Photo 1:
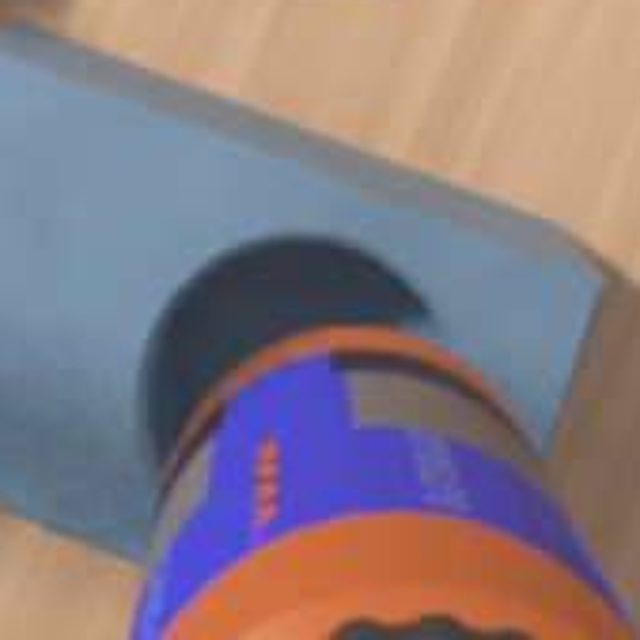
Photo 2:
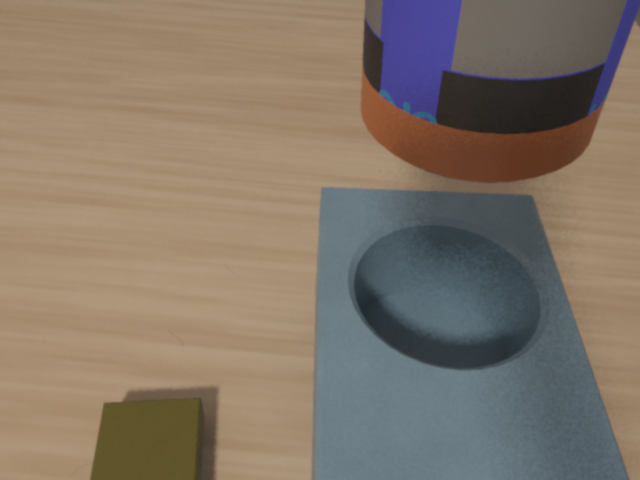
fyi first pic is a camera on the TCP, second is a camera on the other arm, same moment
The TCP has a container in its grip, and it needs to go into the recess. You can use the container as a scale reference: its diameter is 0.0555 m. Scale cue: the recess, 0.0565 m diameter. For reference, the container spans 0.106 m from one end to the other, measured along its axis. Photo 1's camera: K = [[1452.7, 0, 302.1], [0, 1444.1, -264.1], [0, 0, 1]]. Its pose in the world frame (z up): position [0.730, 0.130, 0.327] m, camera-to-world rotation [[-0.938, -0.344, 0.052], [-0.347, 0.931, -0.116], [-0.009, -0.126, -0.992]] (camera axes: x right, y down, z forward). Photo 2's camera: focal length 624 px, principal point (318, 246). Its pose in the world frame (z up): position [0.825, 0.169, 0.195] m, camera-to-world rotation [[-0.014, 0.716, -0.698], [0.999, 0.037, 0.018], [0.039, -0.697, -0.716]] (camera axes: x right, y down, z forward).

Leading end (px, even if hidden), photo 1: (352, 527)
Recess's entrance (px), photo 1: (302, 403)
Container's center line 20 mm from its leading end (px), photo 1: (361, 585)
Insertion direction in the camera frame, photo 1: [0.01, 0.13, 0.99]
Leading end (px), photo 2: (472, 116)
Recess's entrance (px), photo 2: (447, 285)
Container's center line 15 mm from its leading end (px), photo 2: (483, 60)
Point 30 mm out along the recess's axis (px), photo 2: (468, 211)
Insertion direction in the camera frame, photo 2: [-0.04, 0.70, 0.72]
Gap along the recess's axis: 55.3 mm
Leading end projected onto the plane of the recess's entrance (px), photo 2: (434, 267)
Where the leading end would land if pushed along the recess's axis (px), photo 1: (344, 400)

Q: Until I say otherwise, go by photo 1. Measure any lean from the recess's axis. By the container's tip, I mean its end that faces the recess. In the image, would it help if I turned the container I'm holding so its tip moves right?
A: Yes

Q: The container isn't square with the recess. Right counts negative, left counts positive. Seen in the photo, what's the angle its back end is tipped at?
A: -2°

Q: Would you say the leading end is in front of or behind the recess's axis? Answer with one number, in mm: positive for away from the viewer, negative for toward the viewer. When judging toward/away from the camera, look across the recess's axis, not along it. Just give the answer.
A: -0.5

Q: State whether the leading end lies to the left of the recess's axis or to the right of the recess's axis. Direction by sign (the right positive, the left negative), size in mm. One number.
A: 7.6

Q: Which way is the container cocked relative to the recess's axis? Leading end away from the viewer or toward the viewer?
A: Away

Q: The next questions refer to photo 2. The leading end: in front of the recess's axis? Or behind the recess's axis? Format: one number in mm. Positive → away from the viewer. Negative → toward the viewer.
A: 5.6

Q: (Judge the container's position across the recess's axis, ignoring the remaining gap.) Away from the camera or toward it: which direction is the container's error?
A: Away from the camera.
